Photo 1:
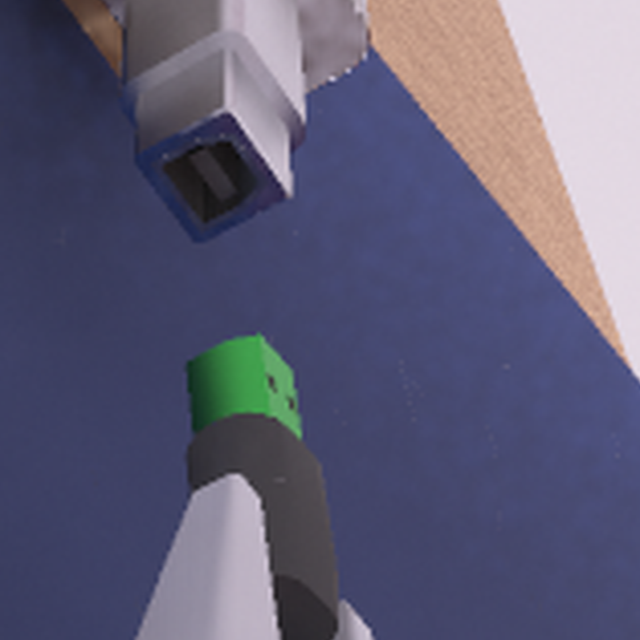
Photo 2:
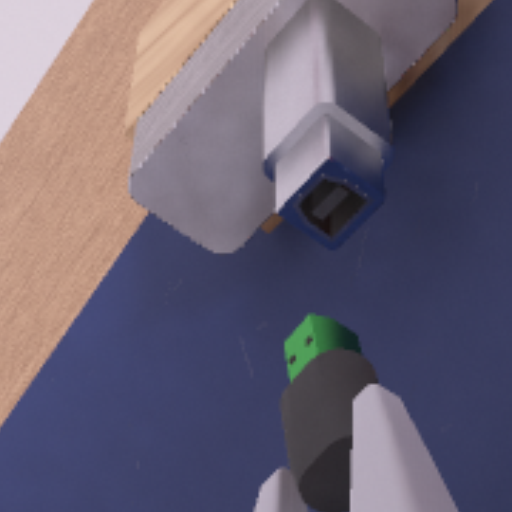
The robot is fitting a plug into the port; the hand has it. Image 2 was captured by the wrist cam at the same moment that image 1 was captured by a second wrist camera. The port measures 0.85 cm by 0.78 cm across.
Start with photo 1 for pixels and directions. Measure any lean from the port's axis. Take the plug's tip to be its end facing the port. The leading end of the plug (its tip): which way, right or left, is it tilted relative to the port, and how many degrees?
Left, 4°
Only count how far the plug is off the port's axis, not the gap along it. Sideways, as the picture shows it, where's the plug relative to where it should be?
Too far right
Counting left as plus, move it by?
2.7 mm
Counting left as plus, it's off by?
-2.7 mm
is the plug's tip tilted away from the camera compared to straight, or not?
no
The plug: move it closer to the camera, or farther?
Farther
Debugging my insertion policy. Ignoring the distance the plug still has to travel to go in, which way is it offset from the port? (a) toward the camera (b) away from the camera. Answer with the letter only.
a
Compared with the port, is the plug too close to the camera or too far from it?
Too close
